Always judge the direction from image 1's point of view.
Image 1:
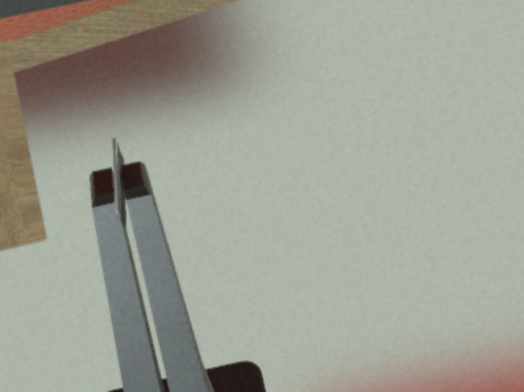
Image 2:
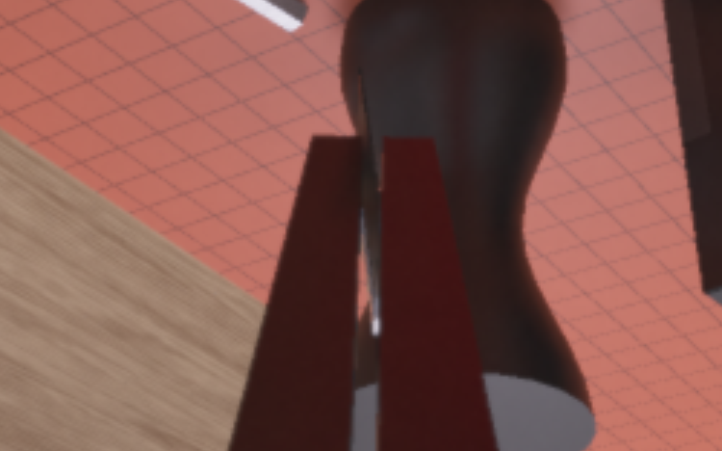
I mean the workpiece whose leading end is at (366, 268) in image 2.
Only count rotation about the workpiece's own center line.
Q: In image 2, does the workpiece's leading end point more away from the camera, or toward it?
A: away

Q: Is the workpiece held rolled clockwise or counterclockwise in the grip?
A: clockwise

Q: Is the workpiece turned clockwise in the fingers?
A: yes
